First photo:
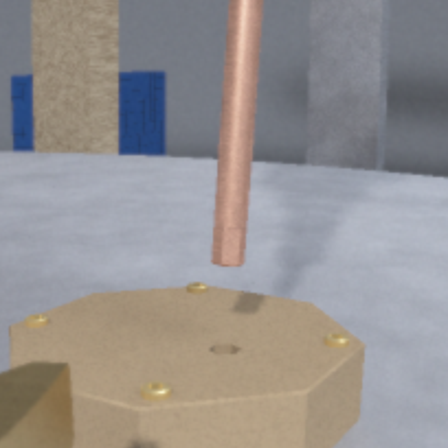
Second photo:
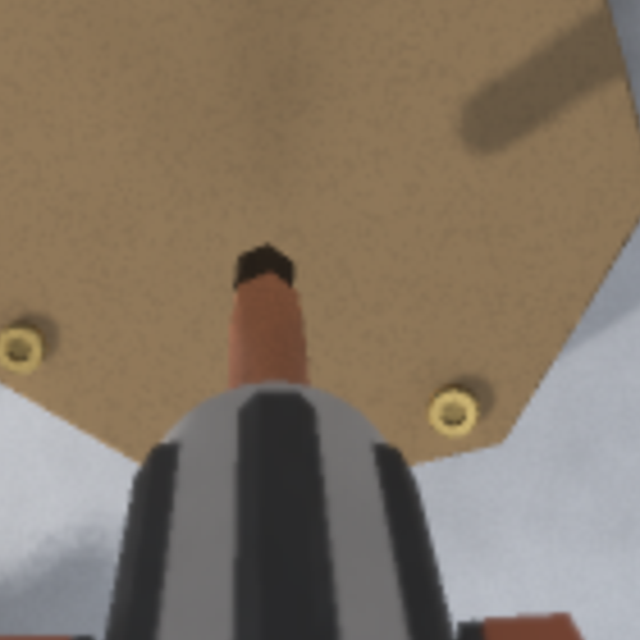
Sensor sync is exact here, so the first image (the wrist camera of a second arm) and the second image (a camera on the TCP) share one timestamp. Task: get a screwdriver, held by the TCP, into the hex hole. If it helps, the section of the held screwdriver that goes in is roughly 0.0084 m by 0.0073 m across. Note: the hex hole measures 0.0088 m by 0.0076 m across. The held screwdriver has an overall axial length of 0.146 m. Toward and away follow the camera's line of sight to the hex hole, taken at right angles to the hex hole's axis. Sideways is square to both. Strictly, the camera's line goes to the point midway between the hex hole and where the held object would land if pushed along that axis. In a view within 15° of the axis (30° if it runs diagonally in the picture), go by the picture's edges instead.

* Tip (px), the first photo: (227,264)
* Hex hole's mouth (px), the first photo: (224,349)
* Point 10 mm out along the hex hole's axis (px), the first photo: (225,312)
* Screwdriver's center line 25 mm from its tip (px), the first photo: (234,166)
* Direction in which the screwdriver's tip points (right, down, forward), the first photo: [-0.07, 0.97, 0.25]
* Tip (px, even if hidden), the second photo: (265,305)
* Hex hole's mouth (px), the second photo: (264,276)
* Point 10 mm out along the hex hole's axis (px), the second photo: (255,295)
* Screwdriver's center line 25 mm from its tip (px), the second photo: (267,356)
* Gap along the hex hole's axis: 22 mm
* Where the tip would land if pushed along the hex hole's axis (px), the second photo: (284,262)
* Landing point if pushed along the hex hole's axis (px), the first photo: (226,345)
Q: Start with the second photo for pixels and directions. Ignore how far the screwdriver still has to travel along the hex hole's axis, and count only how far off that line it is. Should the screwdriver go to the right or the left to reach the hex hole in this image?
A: The left
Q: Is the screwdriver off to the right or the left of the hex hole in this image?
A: The right
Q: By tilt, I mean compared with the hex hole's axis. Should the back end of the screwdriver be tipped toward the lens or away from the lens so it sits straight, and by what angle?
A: Away from the lens, 4.6°
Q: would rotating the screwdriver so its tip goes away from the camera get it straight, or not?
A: no
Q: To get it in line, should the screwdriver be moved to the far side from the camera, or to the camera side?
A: To the far side from the camera, 3 mm.
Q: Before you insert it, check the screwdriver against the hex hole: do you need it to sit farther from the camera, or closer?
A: Farther
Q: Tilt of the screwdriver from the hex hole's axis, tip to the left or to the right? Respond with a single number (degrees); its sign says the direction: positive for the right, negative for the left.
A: -5.4
